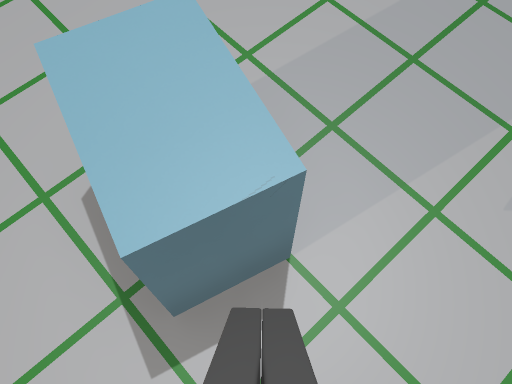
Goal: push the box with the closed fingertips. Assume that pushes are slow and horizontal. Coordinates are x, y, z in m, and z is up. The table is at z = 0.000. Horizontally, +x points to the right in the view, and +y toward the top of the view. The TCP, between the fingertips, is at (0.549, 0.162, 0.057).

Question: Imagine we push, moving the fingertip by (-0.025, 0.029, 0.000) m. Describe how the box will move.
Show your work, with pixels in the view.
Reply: The push goes from (261, 339) to (170, 228).
In the view, it goes mostly up.
The center of mass is at (180, 166). Projected to the push's height, it's at (169, 131).
The push's line passes left of the center of mass.
Pushing up, left of the center of mass, turns it clockwise.
Answer: It slides, and turns clockwise by about 10° (seen from above).
